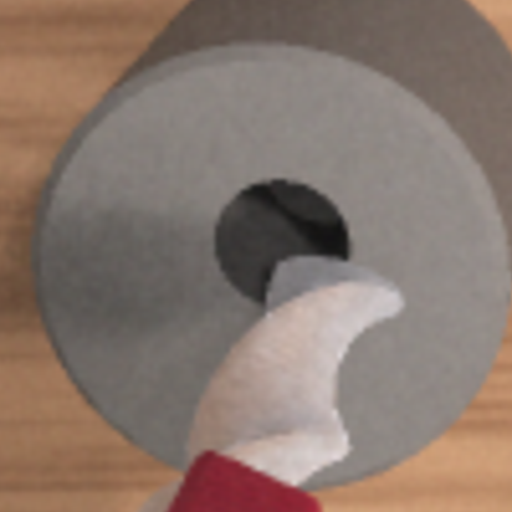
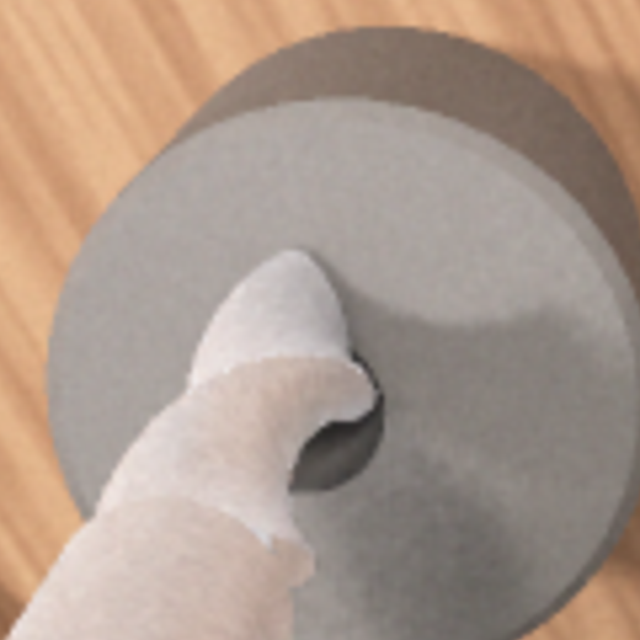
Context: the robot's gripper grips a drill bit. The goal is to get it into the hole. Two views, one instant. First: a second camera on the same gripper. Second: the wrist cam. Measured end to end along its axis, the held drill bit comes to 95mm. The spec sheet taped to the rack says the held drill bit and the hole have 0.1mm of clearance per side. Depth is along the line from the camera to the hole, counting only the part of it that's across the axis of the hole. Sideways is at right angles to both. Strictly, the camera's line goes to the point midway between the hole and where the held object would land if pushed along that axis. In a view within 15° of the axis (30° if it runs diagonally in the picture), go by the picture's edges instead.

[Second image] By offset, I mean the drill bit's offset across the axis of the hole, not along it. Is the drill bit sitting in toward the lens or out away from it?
in
